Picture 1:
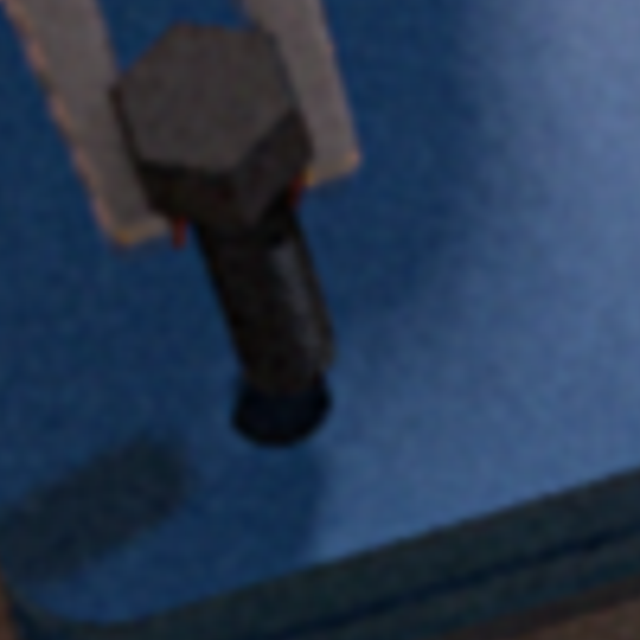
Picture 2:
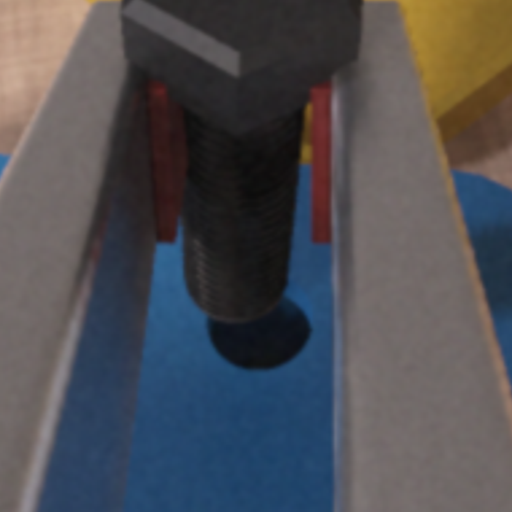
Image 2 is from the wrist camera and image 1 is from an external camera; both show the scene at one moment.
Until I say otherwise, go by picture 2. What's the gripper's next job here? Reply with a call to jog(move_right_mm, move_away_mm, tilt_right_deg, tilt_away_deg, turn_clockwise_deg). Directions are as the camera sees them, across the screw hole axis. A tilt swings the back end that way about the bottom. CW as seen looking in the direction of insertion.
jog(2.2, -0.3, -3, 2, 0)
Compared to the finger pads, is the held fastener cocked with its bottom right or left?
left
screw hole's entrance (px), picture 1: (278, 401)
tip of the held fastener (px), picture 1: (288, 350)
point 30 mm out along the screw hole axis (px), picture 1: (254, 281)
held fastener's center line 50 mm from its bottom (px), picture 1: (216, 137)
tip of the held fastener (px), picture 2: (236, 276)
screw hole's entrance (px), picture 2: (259, 319)
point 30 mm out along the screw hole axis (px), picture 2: (249, 191)
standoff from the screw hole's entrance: 11 mm
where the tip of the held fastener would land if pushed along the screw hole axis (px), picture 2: (241, 319)
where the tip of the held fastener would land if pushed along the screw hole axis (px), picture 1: (296, 395)
